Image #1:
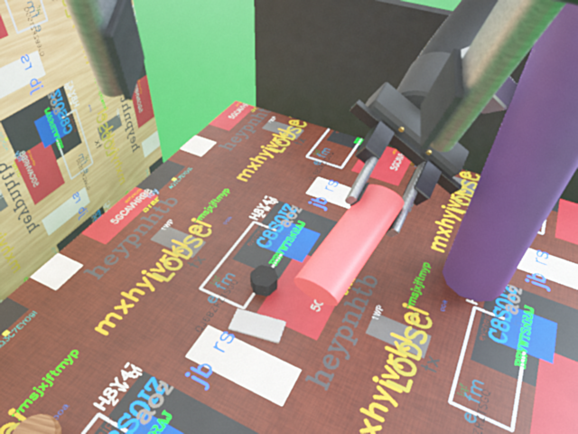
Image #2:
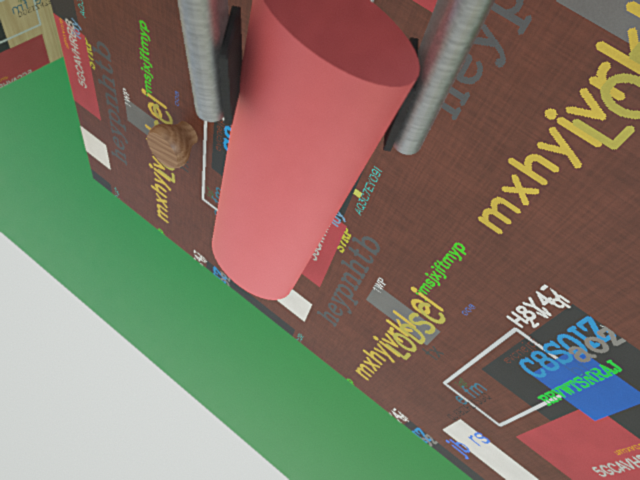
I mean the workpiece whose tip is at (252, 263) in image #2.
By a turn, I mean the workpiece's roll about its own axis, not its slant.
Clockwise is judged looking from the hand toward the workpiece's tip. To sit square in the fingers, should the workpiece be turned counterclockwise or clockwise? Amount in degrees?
counterclockwise, 31 degrees
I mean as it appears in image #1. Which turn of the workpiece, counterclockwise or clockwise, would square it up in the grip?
clockwise
